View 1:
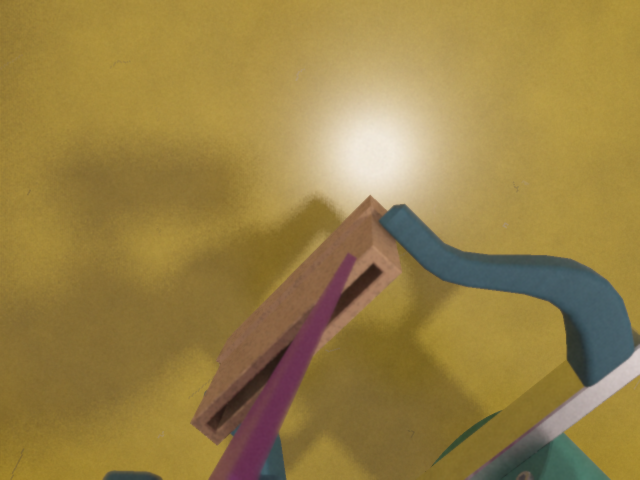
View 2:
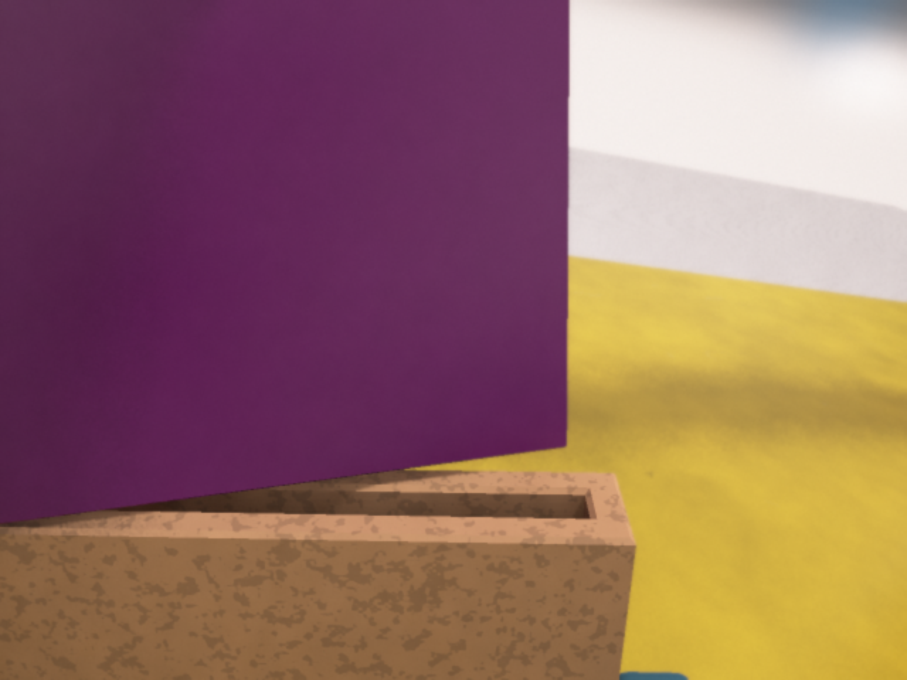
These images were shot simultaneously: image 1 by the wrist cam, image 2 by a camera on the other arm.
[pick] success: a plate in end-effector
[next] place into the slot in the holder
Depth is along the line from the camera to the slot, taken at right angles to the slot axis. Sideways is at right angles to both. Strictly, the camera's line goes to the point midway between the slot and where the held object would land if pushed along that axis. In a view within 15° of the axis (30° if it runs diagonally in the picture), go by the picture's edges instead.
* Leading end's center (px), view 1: (289, 355)
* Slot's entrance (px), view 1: (289, 353)
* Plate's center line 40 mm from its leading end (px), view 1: (234, 455)
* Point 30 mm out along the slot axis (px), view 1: (269, 426)
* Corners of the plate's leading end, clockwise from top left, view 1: (347, 253), (356, 258), (238, 445), (230, 440)
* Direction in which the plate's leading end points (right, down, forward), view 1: [0.19, -0.23, 0.95]
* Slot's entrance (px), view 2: (214, 496)
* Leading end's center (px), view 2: (210, 489)
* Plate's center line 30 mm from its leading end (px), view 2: (149, 112)
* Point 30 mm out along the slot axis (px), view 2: (157, 129)
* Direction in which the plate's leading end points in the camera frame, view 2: [0.04, 0.95, 0.32]
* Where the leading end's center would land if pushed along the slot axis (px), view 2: (211, 498)
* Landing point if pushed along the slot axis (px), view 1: (289, 354)
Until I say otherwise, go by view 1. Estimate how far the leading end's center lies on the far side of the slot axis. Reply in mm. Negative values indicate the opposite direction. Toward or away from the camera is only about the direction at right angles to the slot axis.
0.3
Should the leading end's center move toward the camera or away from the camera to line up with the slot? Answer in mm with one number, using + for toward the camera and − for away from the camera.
0.3
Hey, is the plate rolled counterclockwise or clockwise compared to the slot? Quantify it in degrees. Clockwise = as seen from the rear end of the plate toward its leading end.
Counterclockwise, 13°
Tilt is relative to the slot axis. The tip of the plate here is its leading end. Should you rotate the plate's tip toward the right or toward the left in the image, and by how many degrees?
Toward the left, 7°
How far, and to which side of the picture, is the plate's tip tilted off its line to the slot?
7° to the right
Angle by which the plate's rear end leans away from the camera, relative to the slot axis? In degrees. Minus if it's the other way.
0
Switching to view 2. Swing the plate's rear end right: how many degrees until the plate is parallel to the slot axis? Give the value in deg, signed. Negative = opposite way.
0
